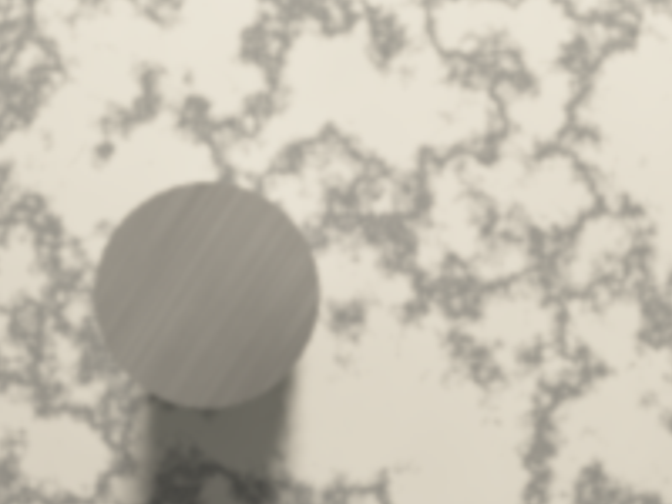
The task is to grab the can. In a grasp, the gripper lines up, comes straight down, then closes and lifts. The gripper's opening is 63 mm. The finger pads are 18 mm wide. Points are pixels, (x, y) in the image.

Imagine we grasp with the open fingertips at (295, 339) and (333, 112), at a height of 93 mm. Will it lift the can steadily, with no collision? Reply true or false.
false
